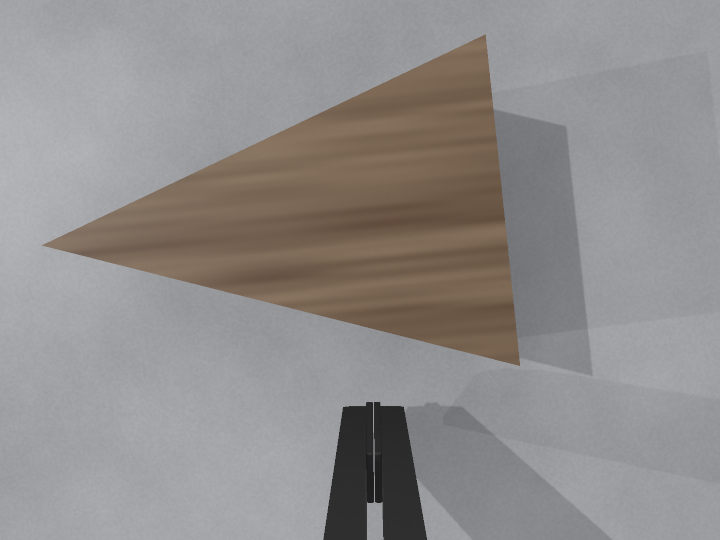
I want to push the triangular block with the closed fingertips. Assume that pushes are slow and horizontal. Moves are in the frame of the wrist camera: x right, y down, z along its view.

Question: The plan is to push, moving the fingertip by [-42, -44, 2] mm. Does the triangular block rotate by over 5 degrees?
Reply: Yes

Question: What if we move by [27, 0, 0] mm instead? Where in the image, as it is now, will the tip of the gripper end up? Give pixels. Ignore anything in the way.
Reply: [497, 425]

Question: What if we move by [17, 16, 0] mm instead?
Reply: [451, 500]
